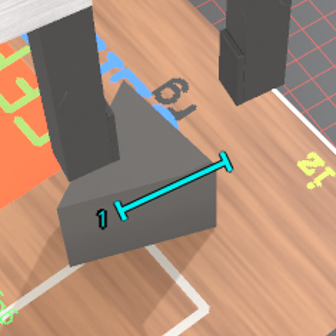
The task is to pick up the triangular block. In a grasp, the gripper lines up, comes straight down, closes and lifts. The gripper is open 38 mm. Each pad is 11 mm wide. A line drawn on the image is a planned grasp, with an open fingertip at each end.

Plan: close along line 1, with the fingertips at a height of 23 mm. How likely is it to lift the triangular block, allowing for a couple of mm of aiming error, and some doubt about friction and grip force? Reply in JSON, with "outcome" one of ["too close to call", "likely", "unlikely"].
{"outcome": "unlikely"}
